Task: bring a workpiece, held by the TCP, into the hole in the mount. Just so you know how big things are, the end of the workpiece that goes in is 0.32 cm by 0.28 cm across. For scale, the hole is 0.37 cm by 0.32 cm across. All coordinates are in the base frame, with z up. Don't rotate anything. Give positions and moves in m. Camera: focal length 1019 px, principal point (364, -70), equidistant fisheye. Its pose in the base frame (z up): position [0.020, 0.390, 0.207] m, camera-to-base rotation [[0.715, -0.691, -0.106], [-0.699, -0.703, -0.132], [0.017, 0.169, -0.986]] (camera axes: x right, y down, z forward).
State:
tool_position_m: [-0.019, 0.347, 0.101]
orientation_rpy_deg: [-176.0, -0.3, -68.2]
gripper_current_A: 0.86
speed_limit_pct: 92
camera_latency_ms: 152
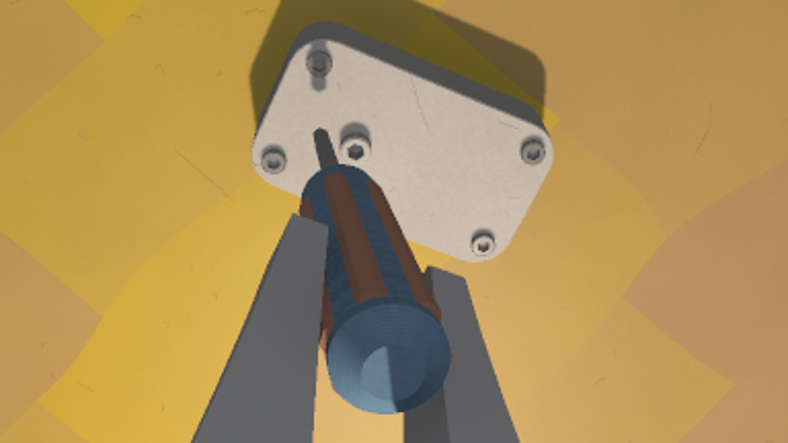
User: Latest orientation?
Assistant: [-176.0, -0.3, -68.2]
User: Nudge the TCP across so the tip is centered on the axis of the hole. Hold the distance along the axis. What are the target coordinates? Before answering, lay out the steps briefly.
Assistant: Now at [-0.019, 0.347, 0.101]
Move by [0.001, -0.009, 0.000]
x: -0.019 + 0.001 = -0.018
y: 0.347 - 0.009 = 0.338
z: 0.101 + 0.000 = 0.101
Answer: [-0.018, 0.338, 0.101]
